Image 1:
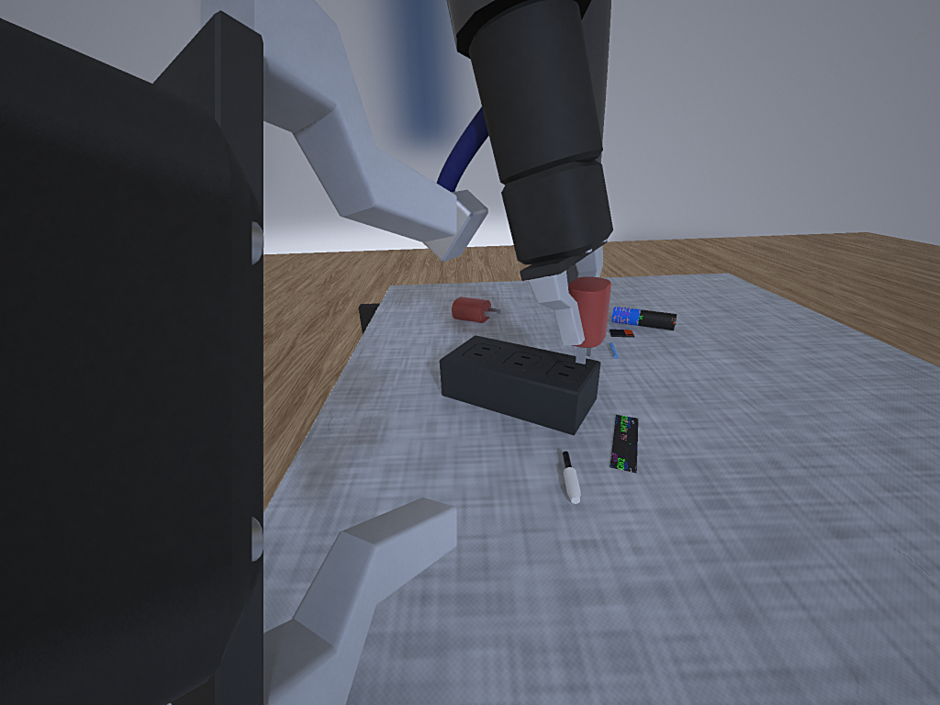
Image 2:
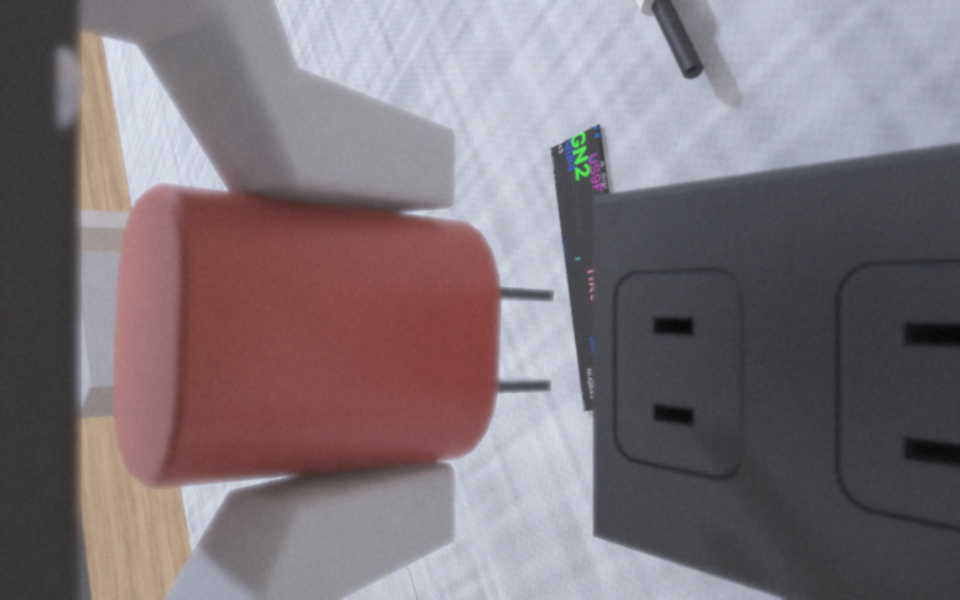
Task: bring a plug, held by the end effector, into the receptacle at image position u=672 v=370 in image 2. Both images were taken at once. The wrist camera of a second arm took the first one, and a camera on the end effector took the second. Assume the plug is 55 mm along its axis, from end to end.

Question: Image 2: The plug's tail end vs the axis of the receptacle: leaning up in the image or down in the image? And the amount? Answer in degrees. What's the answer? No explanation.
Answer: Up, 2 degrees

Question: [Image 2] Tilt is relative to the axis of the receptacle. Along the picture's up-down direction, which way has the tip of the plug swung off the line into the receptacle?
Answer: Downward

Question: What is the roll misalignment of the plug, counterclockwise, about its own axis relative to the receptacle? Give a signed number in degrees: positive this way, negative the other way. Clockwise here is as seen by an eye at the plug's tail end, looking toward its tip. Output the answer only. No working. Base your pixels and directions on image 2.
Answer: 0

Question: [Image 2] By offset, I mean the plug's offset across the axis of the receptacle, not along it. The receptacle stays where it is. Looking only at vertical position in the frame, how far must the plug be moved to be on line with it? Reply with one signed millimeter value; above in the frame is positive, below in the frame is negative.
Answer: -6 mm

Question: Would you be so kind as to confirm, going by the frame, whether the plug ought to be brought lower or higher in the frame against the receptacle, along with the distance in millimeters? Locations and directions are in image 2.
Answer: Lower, 6 mm

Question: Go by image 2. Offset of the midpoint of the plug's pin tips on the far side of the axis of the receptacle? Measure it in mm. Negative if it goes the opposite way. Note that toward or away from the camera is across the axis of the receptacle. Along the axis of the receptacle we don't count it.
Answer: 12

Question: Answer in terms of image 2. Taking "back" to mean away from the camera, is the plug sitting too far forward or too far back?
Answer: too far back

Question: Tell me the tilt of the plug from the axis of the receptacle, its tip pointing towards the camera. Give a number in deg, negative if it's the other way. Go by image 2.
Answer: 0
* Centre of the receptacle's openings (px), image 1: [566, 370]
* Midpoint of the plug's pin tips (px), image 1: [583, 359]
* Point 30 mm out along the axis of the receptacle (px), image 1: [569, 333]
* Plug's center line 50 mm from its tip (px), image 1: [588, 290]
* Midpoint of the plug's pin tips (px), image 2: [539, 339]
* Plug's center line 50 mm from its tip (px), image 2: [188, 334]
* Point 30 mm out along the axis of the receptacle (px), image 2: [511, 383]
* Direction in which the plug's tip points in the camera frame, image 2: [0.79, 0.04, 0.61]
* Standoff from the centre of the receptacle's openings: 14 mm
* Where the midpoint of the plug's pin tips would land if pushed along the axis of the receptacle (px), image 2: [607, 337]
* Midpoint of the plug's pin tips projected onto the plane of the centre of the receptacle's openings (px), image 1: [581, 377]
